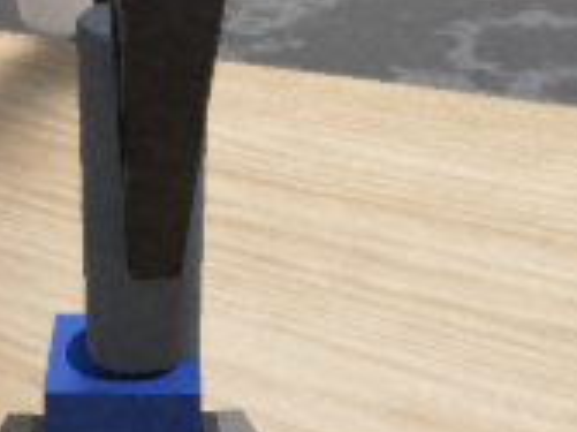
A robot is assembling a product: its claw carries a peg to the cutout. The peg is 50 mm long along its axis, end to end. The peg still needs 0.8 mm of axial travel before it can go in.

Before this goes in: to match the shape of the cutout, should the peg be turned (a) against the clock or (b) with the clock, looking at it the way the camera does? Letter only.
b

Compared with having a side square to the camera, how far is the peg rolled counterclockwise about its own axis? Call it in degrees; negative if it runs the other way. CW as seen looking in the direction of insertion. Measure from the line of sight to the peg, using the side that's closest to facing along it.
8
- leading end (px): (143, 343)
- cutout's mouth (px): (124, 350)
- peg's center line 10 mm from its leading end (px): (143, 287)
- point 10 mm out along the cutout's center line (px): (122, 292)
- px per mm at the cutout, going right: 7.0
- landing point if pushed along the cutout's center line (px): (143, 348)
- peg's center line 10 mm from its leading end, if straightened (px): (141, 285)
